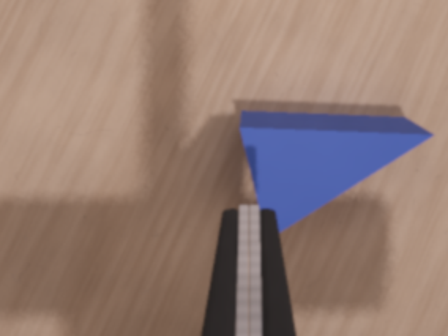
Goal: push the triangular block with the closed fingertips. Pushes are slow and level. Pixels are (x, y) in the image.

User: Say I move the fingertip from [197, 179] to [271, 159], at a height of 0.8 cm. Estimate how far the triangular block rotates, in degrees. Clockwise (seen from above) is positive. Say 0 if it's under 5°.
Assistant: 0

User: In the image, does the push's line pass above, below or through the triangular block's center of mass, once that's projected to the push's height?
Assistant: Through it

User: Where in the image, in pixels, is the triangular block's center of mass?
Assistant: [308, 154]
